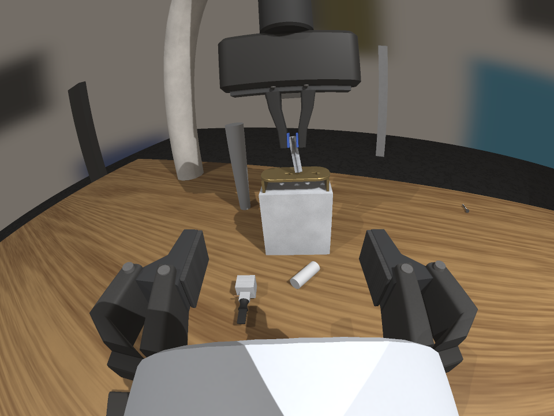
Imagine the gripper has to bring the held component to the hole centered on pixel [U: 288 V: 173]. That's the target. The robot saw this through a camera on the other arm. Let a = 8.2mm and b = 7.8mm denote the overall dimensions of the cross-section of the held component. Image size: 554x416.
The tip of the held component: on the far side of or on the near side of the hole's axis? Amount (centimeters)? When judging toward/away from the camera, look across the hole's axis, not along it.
Unclear from this view: somewhere between 0.5 cm to the near side and 0.8 cm to the far side. I'd look again from closer, or from another side.

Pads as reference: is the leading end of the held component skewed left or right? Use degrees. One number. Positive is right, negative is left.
8

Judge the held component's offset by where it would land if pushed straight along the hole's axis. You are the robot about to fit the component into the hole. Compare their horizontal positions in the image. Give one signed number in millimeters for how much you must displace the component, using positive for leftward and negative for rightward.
+12 mm

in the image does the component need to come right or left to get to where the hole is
left

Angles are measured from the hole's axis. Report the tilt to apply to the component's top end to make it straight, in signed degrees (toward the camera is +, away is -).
+8°

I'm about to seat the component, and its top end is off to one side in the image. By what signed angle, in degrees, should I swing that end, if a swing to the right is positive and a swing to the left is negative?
8°

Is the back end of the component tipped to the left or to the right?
left

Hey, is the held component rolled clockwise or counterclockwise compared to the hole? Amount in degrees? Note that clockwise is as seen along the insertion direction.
Unclear from this view: probably between 23° clockwise and 40° counterclockwise. A closer look or another angle would help.
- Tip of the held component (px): (298, 172)
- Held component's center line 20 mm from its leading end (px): (295, 154)
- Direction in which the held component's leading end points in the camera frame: [0.20, 0.91, 0.35]
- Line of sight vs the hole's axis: 68°
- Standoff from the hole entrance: 0.3 cm
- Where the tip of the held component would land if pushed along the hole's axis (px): (298, 174)
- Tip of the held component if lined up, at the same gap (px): (288, 171)
